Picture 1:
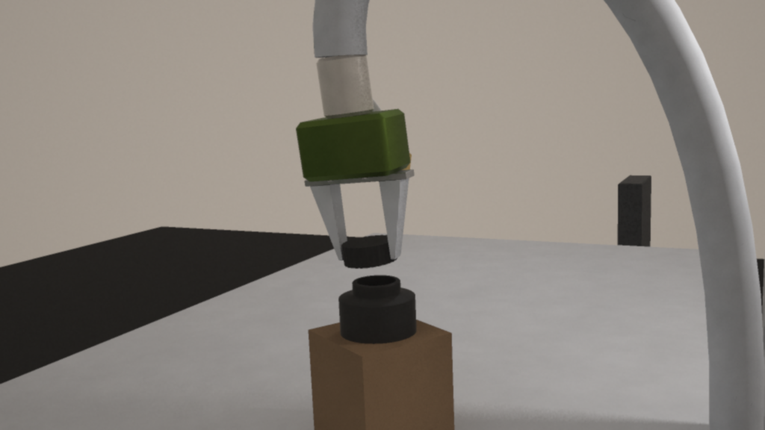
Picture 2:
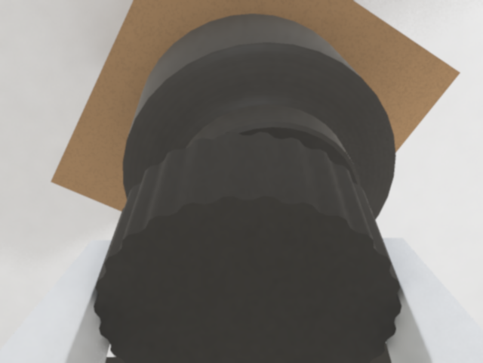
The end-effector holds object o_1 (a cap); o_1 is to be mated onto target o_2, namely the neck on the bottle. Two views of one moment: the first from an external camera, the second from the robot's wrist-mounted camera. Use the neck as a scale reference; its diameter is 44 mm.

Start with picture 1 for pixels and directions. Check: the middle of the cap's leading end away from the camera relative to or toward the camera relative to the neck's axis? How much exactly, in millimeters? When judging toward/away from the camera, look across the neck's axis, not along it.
away, 6.4 mm
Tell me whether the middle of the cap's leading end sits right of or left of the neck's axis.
left
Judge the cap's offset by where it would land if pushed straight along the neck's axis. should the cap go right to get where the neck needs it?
yes
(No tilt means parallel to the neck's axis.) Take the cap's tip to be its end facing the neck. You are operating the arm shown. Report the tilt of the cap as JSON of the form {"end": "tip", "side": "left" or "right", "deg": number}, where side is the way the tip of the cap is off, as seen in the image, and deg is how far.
{"end": "tip", "side": "right", "deg": 5}
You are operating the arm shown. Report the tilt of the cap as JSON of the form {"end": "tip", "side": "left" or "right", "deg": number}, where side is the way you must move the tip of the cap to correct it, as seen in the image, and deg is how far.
{"end": "tip", "side": "left", "deg": 5}
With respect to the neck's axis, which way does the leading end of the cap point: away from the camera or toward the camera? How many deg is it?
away, 1 degree
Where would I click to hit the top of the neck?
[376, 280]
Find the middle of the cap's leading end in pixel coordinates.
[371, 261]
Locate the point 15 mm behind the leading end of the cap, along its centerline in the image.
[368, 245]
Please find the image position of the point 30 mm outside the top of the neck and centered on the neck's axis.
[374, 248]
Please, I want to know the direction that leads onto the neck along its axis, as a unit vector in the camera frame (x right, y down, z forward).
[0.04, 0.99, 0.16]
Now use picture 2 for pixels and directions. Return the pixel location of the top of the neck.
[268, 212]
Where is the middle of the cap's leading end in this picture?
[246, 244]
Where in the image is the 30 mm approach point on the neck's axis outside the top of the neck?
[289, 306]
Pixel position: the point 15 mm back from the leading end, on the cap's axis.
[247, 303]
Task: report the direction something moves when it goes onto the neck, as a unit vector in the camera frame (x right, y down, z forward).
[-0.07, -0.50, 0.86]
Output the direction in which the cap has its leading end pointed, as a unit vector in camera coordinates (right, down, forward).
[0.00, -0.54, 0.84]
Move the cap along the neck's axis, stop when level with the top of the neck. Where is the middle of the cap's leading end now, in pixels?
[240, 198]
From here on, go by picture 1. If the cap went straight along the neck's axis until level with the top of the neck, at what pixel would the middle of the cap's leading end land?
[371, 279]
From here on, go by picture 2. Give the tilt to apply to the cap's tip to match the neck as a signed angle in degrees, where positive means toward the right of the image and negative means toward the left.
-5°
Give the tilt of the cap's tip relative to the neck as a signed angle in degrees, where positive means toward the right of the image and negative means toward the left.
+5°
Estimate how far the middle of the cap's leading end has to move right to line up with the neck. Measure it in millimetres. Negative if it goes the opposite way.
5.7
